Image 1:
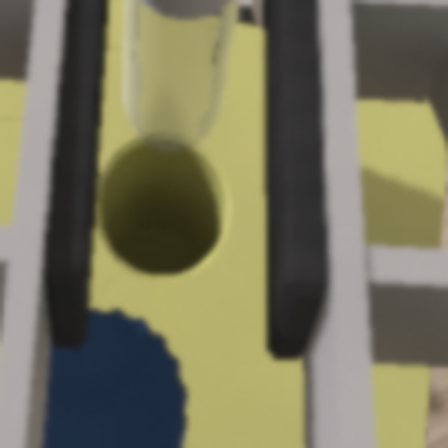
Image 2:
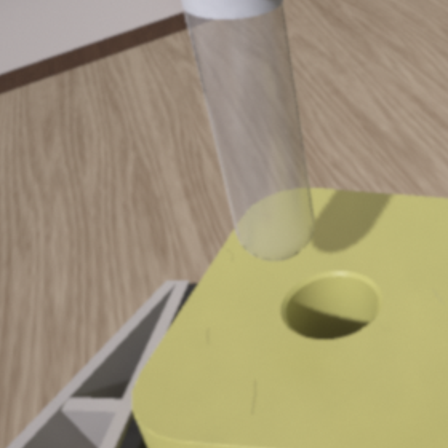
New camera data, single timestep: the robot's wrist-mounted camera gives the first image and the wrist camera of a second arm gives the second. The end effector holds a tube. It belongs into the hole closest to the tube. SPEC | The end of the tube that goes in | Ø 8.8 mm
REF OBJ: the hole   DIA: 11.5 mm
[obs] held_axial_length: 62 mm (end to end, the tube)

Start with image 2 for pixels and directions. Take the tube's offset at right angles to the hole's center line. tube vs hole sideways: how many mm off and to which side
5 mm, left
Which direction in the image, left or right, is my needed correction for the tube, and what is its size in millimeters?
Right, 5 mm
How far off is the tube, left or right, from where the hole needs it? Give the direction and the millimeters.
5 mm left
